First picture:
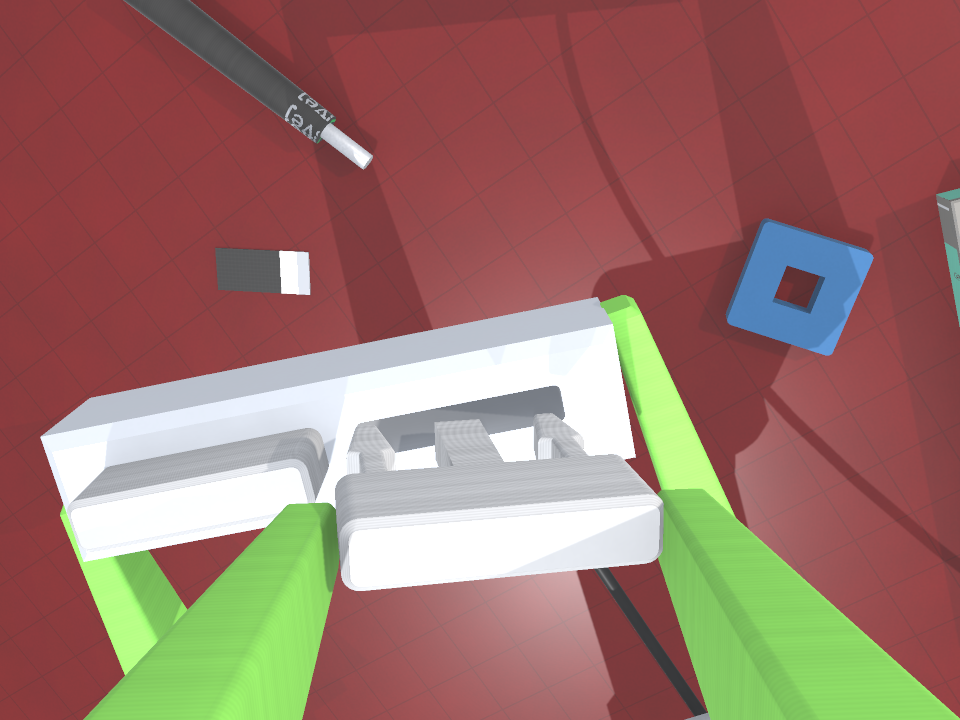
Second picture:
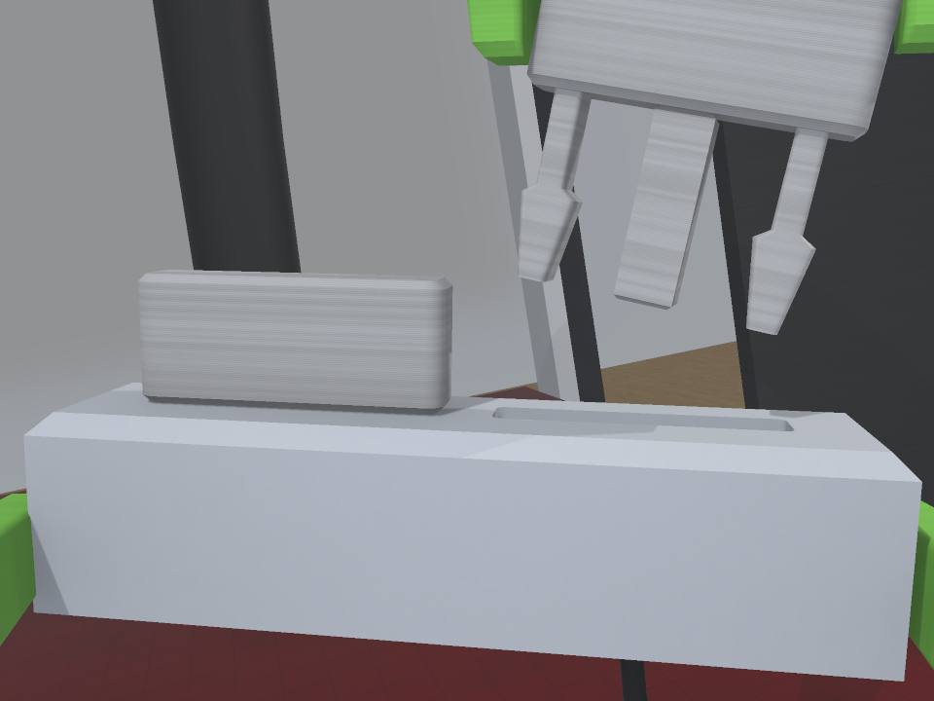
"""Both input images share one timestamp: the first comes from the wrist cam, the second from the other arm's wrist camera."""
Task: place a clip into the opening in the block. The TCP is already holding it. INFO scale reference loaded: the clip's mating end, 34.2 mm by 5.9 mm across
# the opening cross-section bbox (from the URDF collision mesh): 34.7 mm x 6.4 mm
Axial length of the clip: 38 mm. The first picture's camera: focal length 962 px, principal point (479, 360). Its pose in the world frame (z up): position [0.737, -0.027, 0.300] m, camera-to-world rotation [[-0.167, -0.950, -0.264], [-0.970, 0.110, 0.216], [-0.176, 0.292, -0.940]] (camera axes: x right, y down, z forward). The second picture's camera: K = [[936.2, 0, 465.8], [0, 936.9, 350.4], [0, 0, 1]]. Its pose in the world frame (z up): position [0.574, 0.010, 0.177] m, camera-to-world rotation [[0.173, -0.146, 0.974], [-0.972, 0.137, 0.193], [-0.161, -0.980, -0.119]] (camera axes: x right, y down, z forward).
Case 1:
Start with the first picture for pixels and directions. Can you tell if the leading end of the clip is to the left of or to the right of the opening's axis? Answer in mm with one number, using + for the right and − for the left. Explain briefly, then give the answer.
Leading end at (456, 438), opening at (460, 422)
Gap along the axis ≈ 13.6 mm
Pushed straight in, it lands at (458, 409)
Its miss has a component of 2.6 px to the left
Scale that way ≈ 6.01 px/mm
Offset = 2.6 / 6.01 = 0.4 mm
So: -0.4
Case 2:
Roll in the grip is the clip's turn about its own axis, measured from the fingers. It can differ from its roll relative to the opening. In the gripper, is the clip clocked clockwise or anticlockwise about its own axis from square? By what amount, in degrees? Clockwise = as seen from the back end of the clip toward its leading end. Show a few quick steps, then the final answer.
Across its leading end, its midline runs from (355, 445) to (554, 431)
Square in the fingers, that would run from (355, 448) to (554, 428)
So it's rolled about 2° clockwise
So: 2 degrees clockwise
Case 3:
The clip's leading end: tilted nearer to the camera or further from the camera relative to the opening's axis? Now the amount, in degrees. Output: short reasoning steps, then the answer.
Leading end at (456, 438)
30 mm back along its center line: (494, 516)
If it were straight, that would be at (451, 522)
The difference has a component of 7.1 px nearer to the camera
At about 7.5 px/mm, that's 7.1 / 7.5 = 0.9 mm
Its back end leans asin(0.9 / 30) = 2° that way, so its leading end points further from the camera
So: 2 degrees further
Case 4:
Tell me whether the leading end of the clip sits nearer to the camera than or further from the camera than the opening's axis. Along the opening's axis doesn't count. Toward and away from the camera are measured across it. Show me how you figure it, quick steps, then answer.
The first picture: leading end at (456, 438), opening at (460, 422)
The second picture: leading end at (644, 302), opening at (639, 418)
Let g be the gap along the axis, d the offset away from the first picture's camera, and s the offset to the right in the first picture
s ≈ -0.4 mm
In the first picture it looks 2.5 mm out along the axis: 0.33 g + 0.94 d = 2.5
In the second picture it looks 13.8 mm out along the axis: 0.98 g - 0.21 d - 0.05 s = 13.8
Solving: g = 13.6 mm, d = -2.1 mm
So: nearer
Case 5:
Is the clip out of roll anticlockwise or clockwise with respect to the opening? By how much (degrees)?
11 degrees clockwise
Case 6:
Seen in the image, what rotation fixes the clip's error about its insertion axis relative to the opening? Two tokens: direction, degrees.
anticlockwise 11
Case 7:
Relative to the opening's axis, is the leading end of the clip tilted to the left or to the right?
left
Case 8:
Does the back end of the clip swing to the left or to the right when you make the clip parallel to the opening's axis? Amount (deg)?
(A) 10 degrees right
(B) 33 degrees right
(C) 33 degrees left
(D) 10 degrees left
D
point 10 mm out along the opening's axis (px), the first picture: (459, 443)
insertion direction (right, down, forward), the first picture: [0.00, -0.27, 0.96]
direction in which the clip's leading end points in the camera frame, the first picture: [-0.18, -0.24, 0.95]
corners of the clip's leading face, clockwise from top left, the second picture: (516, 276), (528, 274), (777, 330), (776, 335)
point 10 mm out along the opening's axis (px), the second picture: (643, 335)
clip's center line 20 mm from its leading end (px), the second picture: (683, 133)
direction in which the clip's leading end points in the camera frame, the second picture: [-0.19, 0.96, 0.19]
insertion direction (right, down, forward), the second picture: [-0.01, 0.99, 0.15]
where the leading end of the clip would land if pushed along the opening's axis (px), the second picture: (639, 414)
